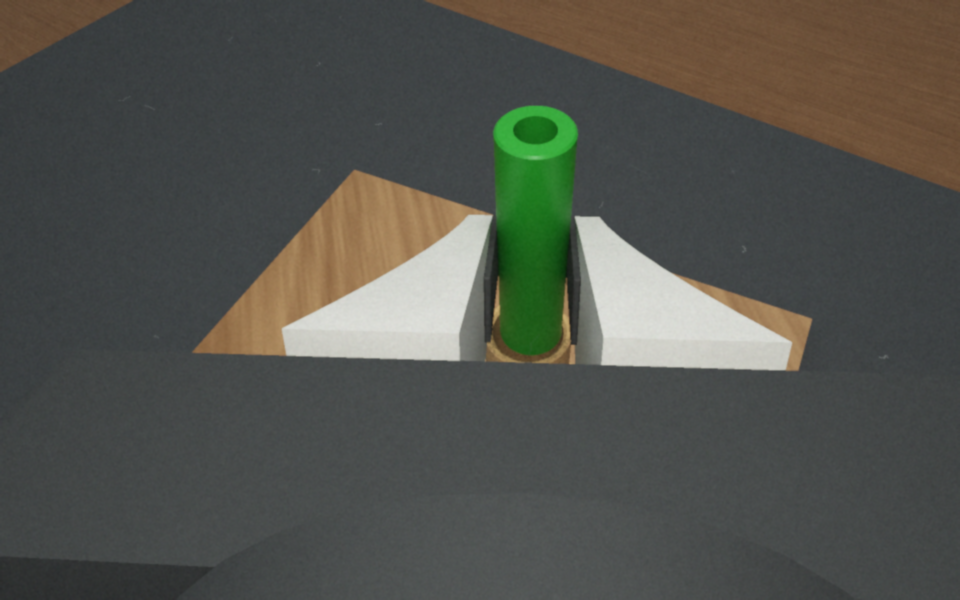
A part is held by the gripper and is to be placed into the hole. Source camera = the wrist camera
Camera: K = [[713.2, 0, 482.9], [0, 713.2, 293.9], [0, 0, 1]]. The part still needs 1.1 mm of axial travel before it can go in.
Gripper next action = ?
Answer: It's lined up and straight, so slide it straight in.
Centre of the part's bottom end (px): (530, 329)
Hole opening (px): (527, 329)
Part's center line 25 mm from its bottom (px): (532, 257)
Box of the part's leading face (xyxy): [500, 305, 561, 355]
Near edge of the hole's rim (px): (527, 359)
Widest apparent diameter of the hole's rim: 72 px
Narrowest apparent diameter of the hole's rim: 58 px
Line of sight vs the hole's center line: 36°
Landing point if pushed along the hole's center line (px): (530, 332)
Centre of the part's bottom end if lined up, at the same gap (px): (528, 327)
